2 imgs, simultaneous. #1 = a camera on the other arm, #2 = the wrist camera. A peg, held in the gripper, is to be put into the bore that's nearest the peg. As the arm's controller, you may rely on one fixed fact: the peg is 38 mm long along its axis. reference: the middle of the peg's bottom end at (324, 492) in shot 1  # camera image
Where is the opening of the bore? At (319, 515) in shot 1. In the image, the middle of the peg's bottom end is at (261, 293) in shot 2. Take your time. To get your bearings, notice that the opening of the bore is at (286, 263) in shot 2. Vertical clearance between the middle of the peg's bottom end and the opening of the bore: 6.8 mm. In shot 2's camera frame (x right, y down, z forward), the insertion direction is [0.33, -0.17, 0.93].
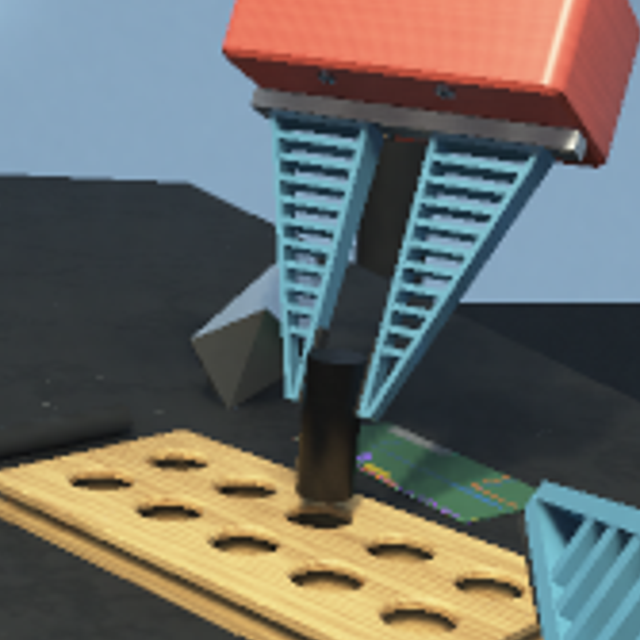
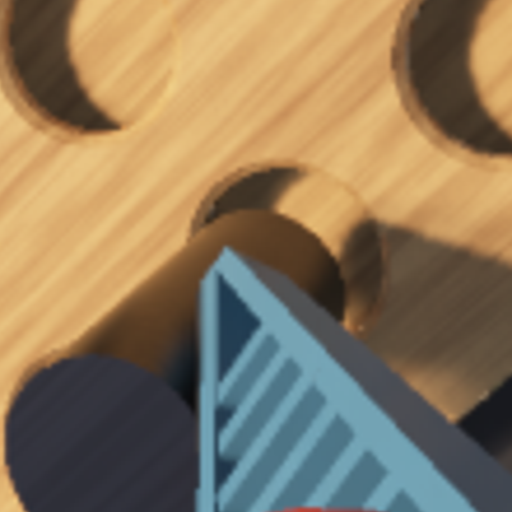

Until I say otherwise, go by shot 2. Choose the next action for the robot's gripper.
It's lined up and straight, so guide it straight in.
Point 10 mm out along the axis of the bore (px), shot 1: (322, 480)
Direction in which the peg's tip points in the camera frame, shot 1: [-0.10, 0.94, 0.32]
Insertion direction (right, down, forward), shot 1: [-0.10, 0.94, 0.32]
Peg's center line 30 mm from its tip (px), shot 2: (146, 417)
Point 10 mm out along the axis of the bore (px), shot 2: (256, 296)
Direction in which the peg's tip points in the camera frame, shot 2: [0.34, -0.17, 0.93]
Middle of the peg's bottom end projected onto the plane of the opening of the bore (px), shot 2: (281, 271)
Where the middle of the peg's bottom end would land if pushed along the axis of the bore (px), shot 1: (322, 515)
